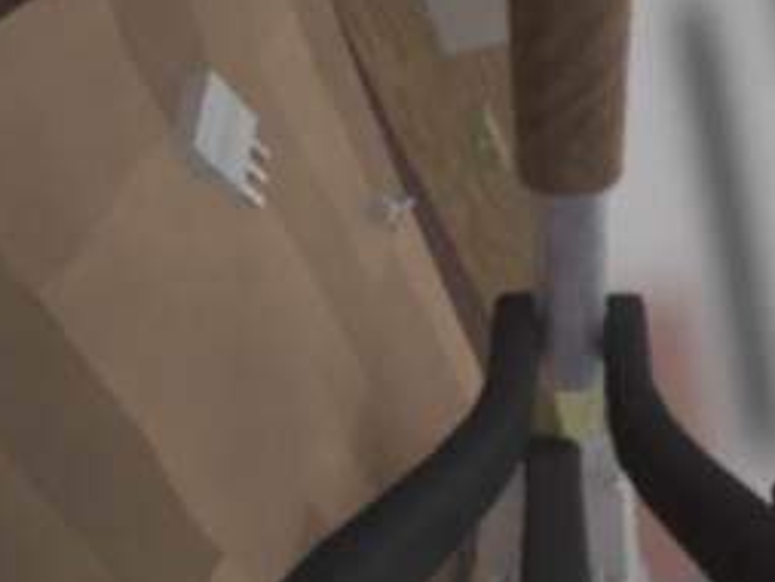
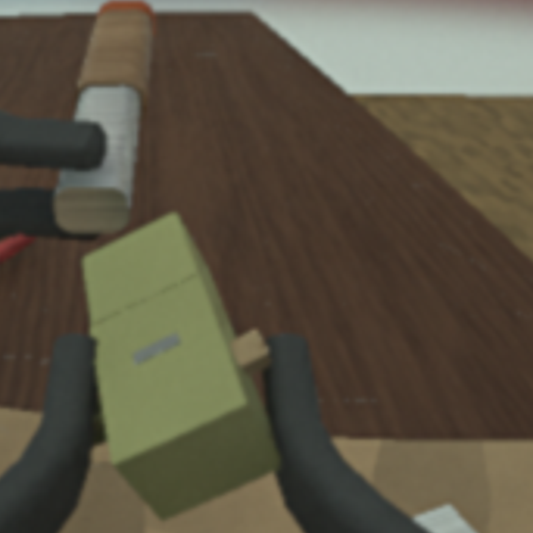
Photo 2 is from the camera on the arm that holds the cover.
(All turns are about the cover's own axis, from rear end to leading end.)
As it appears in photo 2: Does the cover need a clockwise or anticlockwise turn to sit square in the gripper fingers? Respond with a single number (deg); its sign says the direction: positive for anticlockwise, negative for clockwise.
-25.1
